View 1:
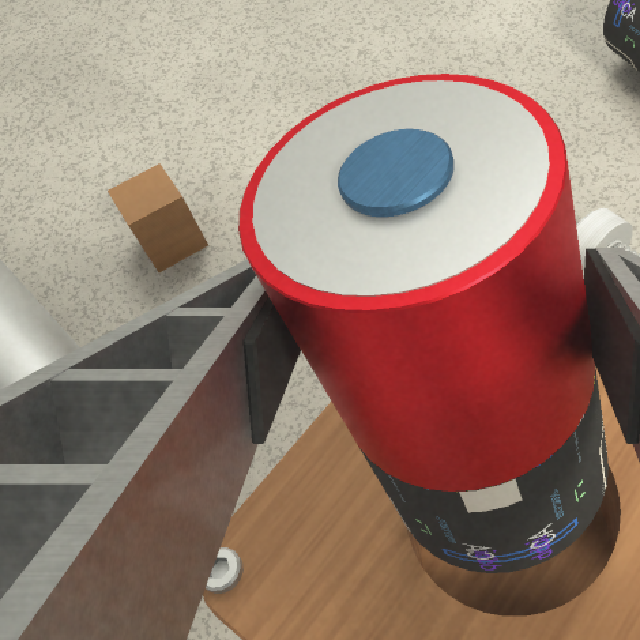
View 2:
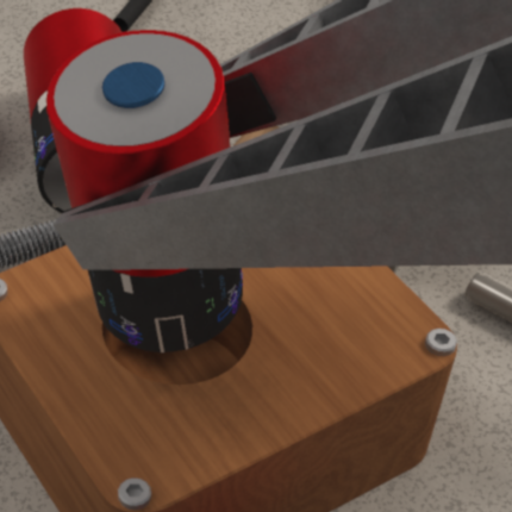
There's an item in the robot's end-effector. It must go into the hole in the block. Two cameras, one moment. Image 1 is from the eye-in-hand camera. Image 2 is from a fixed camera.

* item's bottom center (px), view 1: (498, 466)
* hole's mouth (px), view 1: (511, 503)
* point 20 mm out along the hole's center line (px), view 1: (506, 453)
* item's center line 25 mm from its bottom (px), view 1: (467, 377)
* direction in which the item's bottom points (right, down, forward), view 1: [0.21, 0.64, 0.74]
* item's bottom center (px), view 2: (169, 293)
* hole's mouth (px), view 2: (177, 325)
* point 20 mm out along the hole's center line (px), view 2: (178, 265)
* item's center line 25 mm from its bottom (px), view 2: (156, 218)
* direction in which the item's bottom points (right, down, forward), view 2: [0.15, 0.59, 0.80]
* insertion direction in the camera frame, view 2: [0.03, 0.65, 0.76]
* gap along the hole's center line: 11.9 mm
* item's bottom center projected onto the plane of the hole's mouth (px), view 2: (168, 328)
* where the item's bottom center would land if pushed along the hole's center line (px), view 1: (502, 495)
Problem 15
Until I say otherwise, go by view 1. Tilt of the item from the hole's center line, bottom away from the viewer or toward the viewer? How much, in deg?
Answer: 5° toward
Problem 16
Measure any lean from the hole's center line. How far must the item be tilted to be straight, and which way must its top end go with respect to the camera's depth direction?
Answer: 5 degrees, top end toward the camera
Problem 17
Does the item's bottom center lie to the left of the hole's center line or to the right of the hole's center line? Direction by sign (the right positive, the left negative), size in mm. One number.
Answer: -1.4
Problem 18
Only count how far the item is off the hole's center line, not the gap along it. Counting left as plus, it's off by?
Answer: 1.4 mm
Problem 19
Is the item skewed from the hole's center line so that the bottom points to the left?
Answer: no
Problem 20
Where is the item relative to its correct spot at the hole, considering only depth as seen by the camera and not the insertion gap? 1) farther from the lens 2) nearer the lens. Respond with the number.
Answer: 1
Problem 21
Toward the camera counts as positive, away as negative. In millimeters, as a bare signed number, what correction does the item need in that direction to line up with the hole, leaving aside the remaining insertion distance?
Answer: 1.6
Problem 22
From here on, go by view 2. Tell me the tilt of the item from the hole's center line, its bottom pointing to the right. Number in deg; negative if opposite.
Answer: 7
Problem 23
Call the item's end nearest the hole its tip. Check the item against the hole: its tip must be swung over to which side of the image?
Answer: Left
